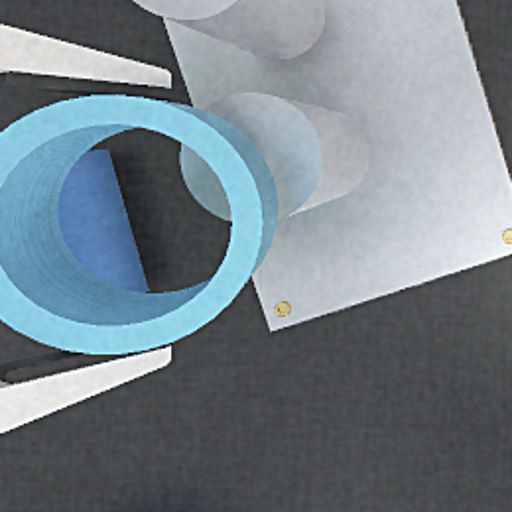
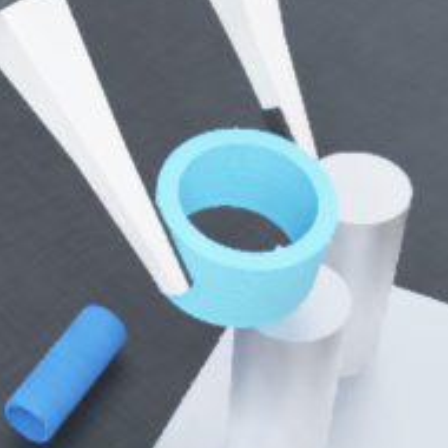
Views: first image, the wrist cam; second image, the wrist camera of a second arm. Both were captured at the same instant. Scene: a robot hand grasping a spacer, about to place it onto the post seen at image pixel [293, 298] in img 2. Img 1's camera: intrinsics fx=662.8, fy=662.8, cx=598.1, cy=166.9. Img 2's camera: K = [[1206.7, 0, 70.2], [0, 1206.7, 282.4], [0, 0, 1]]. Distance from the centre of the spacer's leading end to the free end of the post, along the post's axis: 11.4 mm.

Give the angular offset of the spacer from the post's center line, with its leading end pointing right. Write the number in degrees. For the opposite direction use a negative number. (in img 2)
-7

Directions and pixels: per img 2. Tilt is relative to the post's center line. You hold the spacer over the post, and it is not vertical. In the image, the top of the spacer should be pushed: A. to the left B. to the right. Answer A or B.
A

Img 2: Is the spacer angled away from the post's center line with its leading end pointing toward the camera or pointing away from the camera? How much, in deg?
Away, 6°

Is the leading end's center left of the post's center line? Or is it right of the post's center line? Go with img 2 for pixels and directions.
Left
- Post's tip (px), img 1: (252, 158)
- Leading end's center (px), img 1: (159, 209)
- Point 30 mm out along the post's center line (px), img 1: (182, 163)
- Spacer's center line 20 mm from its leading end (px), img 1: (118, 225)
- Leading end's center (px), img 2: (232, 256)
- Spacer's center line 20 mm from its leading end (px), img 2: (247, 197)
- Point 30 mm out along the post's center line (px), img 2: (306, 198)
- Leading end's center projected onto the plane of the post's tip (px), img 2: (229, 292)
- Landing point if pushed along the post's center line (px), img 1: (188, 204)
